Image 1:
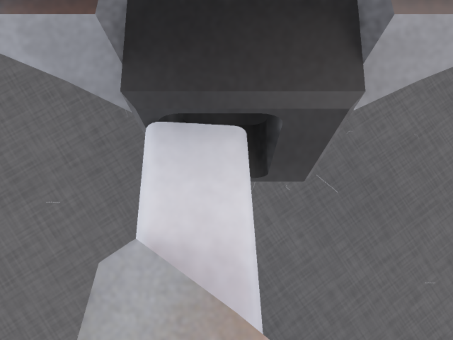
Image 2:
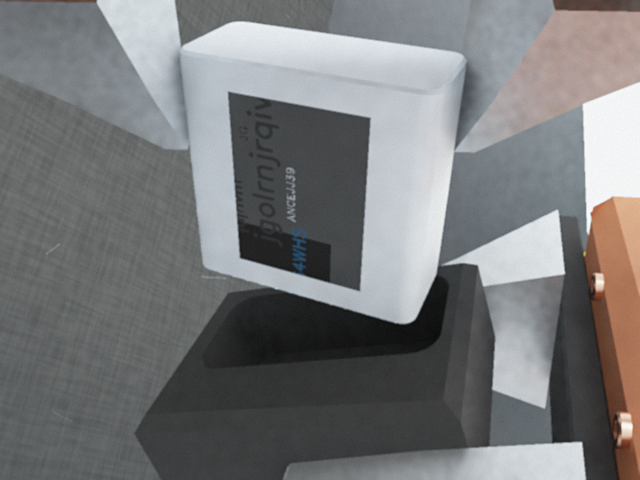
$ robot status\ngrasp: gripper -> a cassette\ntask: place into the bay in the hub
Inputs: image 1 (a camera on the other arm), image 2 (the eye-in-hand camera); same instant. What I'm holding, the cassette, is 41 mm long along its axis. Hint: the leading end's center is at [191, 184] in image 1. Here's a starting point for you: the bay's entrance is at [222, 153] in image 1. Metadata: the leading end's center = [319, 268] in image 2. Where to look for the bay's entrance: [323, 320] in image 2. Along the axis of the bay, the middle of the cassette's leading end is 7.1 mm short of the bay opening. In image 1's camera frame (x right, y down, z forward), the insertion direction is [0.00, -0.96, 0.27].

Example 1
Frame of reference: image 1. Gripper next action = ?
Swing the cassette's back end 20° away from the viewer, pivoting on its leading end. Twist it 8° anticlockwise, as seen from its back end. Shift the cassette 7 mm to the right. Then slide it straight in.
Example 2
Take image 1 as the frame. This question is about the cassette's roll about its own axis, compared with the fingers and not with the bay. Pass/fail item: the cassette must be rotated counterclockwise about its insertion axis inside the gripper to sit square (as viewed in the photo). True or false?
True
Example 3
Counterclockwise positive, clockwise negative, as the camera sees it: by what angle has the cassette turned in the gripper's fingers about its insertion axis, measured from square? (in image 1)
-24°
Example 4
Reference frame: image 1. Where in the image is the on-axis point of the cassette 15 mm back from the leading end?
[190, 248]
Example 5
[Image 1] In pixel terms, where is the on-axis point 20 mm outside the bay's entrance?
[222, 244]
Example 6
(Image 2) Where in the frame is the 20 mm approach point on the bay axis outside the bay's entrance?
[287, 226]
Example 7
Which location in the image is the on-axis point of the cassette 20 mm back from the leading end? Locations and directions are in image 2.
[320, 173]
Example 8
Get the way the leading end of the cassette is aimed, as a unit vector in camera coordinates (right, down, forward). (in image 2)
[-0.02, 0.83, 0.55]
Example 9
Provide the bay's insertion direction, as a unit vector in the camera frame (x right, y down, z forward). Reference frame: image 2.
[0.30, 0.86, 0.42]
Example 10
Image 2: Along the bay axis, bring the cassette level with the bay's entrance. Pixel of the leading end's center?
[330, 299]
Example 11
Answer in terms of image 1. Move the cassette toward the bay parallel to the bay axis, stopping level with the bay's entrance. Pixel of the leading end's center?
[191, 153]
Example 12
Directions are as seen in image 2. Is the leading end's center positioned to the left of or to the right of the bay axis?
Right
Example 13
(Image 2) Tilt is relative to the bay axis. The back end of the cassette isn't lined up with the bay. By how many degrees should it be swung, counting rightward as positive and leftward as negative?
-17°
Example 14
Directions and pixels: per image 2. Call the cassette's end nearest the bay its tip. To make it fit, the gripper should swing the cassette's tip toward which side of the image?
Right
